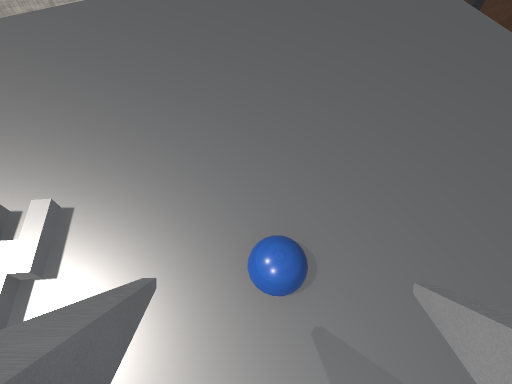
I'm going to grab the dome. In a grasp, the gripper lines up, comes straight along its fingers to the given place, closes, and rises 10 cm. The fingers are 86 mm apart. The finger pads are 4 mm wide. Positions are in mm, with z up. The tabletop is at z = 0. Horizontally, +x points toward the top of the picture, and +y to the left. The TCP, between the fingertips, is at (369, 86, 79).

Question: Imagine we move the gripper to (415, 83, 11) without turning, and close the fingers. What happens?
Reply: It slips out as the fingers close.

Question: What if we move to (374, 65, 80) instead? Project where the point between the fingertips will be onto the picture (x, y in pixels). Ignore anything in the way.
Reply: (346, 269)
